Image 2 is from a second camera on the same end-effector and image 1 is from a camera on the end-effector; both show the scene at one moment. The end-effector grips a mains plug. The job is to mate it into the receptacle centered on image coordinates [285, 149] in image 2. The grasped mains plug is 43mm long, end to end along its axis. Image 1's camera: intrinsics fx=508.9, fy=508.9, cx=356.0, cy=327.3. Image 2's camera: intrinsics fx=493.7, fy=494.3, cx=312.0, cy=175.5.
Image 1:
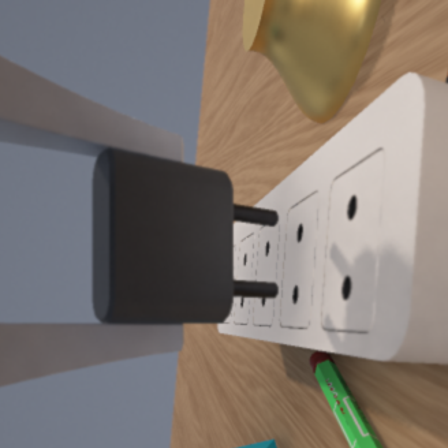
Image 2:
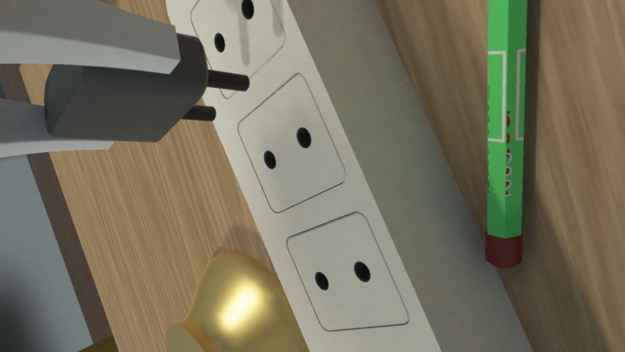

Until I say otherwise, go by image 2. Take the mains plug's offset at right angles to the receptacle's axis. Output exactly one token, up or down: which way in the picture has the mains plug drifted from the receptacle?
up
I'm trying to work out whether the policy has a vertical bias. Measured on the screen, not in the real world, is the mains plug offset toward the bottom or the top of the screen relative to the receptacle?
Top
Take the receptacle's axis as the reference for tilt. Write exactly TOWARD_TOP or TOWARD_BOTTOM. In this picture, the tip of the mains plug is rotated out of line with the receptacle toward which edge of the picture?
TOWARD_BOTTOM
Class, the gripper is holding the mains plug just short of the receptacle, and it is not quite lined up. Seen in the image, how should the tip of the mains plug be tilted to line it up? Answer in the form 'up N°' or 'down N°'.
up 16°
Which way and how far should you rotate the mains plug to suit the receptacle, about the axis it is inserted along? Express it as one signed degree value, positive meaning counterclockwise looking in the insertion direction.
-2°
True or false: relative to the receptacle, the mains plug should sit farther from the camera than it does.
False
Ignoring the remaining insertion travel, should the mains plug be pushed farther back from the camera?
No.
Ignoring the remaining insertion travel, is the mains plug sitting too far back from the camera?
Yes.
